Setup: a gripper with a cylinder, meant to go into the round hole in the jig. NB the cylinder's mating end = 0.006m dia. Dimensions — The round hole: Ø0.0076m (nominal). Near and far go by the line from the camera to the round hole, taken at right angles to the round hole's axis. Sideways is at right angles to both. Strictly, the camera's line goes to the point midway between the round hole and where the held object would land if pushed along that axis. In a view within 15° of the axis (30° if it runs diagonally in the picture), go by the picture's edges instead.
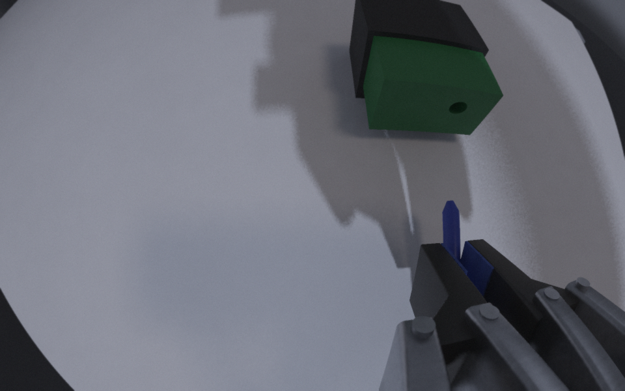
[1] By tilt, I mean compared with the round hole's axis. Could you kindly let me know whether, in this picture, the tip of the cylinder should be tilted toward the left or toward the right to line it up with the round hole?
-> The tip should be tilted toward the left.

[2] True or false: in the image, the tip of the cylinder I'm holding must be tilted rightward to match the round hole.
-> False

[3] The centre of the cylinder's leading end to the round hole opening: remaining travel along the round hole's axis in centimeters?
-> 3.5 cm

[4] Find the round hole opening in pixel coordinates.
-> [458, 108]

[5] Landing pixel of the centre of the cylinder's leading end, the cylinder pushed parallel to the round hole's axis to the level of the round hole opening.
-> [431, 113]

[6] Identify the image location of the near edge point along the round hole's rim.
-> [456, 102]

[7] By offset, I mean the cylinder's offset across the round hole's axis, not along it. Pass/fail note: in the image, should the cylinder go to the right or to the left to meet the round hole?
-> To the right

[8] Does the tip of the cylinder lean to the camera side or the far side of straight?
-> It leans to the camera side, by 9°.

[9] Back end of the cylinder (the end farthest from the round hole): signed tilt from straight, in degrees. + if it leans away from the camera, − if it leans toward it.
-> 9°

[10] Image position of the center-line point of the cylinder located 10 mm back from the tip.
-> [451, 231]

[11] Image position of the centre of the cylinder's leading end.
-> [450, 200]

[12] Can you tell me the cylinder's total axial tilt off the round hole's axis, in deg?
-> 11°
